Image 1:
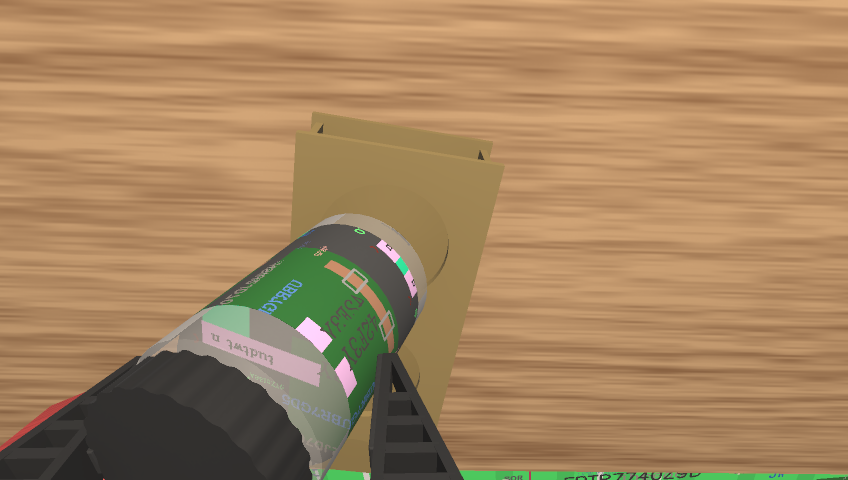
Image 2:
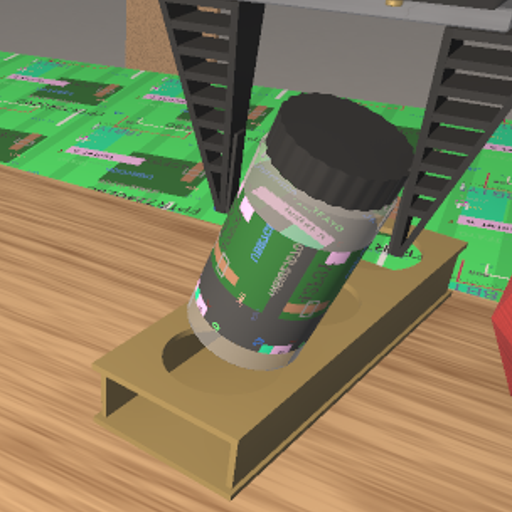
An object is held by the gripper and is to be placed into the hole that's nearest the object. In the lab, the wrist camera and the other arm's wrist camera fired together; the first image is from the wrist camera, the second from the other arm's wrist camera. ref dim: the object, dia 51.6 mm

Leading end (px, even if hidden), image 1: [363, 275]
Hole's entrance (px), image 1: [382, 246]
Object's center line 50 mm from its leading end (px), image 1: [292, 355]
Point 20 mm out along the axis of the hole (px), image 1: [379, 271]
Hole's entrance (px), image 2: [222, 357]
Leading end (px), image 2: [243, 327]
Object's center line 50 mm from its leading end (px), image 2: [292, 236]
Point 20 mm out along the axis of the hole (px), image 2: [226, 319]
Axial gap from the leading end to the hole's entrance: 16.0 mm
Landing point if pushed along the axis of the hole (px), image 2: [239, 357]
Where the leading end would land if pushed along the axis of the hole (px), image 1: [367, 255]
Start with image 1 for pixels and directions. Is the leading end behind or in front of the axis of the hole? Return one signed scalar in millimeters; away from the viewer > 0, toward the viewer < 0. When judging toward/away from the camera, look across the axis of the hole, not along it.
5.1
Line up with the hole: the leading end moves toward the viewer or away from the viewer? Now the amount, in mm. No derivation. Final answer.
Toward, 5.1 mm
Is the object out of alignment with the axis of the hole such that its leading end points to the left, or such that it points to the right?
Right
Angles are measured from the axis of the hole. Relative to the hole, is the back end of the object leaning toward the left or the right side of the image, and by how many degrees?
Toward the left side, 19 degrees
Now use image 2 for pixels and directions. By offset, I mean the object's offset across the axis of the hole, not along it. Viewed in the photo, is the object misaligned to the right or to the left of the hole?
Right
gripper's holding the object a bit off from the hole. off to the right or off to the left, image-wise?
to the right
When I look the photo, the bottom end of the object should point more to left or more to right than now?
right
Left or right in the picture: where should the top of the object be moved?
Left
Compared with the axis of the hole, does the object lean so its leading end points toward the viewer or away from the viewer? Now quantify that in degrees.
Away, 10°
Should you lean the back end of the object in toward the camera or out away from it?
away
